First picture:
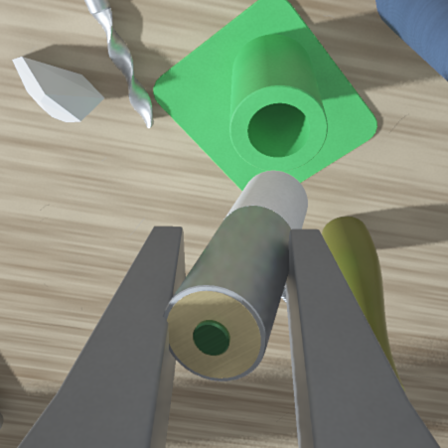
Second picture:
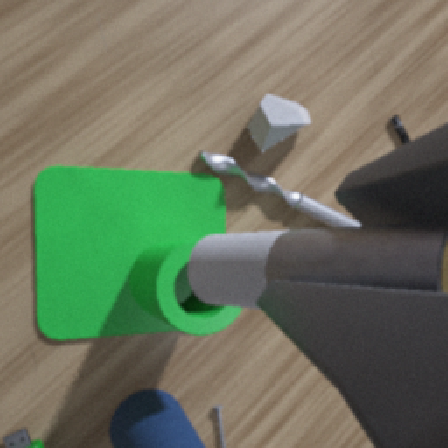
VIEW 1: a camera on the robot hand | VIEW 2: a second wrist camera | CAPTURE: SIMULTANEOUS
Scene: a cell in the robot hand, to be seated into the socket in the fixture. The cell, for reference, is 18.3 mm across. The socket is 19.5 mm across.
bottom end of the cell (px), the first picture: (275, 201)
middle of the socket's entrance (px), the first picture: (278, 131)
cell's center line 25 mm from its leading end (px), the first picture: (258, 237)
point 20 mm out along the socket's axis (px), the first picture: (282, 165)
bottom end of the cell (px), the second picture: (215, 269)
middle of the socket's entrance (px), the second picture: (203, 287)
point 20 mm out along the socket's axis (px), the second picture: (226, 292)
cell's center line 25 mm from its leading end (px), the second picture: (285, 271)
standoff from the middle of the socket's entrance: 26 mm
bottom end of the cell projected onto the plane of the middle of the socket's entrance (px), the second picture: (187, 267)
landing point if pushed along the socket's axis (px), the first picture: (271, 153)
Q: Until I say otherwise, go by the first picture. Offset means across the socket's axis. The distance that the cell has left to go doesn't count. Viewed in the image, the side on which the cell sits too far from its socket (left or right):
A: Left
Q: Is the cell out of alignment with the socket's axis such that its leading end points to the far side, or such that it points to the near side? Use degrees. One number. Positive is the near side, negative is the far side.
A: -17
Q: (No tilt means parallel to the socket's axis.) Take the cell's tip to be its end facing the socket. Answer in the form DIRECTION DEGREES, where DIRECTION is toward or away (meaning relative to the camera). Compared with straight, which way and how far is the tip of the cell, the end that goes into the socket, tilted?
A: away 17
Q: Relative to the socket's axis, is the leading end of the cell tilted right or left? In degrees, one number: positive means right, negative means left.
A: +11
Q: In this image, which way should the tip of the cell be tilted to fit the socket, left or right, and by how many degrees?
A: Left, 11 degrees
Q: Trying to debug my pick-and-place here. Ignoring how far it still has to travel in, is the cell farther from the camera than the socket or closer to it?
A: Farther
